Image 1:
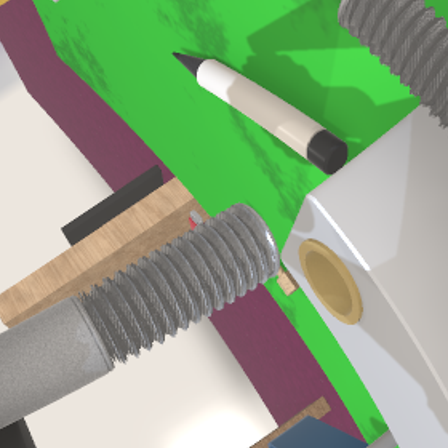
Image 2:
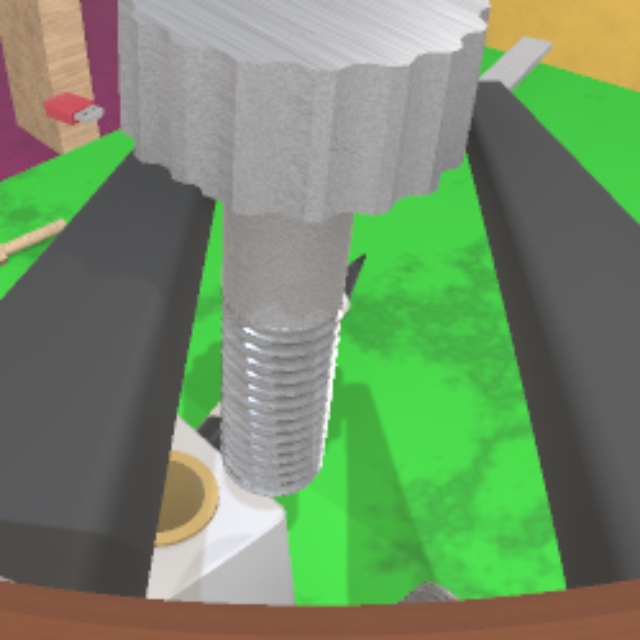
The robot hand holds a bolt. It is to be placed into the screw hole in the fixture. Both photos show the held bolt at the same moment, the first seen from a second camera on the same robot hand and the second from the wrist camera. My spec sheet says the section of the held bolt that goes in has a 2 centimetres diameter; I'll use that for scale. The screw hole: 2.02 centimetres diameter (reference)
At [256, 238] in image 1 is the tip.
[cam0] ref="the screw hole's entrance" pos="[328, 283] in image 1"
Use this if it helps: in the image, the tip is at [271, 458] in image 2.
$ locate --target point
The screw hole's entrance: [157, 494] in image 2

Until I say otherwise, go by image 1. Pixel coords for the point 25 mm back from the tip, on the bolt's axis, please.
[171, 289]
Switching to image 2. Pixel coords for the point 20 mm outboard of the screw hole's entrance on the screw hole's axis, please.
[141, 436]
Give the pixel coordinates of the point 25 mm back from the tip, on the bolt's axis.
[277, 375]
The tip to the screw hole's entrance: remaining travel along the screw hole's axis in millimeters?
16 mm
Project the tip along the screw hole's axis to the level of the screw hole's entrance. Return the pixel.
[276, 504]
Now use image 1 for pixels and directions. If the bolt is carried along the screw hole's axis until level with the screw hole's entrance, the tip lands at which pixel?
[304, 203]
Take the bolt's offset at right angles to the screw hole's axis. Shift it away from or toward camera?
Away
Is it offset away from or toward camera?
Toward
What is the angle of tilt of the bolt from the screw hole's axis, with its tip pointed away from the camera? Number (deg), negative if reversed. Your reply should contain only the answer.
5
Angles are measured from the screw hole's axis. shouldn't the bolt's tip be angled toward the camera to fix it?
yes
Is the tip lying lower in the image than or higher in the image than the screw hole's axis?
Higher
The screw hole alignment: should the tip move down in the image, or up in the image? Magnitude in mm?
20 mm down
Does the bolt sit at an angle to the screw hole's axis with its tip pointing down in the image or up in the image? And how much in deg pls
4° down
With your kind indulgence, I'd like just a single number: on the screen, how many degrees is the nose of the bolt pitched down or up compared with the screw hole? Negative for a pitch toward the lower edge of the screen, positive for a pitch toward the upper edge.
-4°
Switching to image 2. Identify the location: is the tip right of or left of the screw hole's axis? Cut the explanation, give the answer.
Right
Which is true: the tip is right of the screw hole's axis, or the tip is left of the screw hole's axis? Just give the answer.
Right
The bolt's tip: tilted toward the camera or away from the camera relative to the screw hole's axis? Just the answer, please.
Away
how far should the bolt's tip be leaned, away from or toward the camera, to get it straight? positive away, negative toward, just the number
-3°
